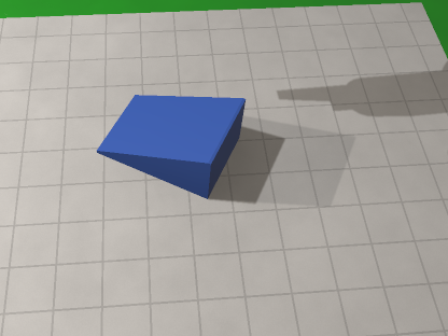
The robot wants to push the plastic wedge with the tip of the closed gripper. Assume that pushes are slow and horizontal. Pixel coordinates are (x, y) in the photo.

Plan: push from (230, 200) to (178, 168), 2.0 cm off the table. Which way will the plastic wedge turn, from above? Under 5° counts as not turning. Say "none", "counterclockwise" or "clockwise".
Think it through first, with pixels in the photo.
In the photo, it goes mostly left.
The center of mass is at (185, 139).
The push's line passes below the center of mass.
Pushing left, below the center of mass, turns it clockwise.
Answer: clockwise
